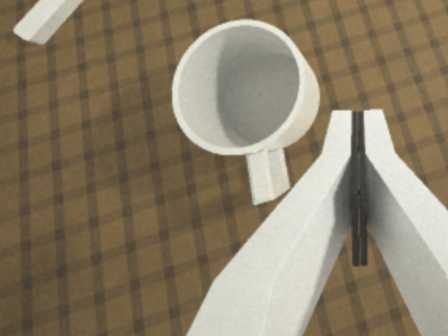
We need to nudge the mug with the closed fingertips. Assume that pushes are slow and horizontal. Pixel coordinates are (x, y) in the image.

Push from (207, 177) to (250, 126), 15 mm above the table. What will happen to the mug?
It slides along with almost no turn.
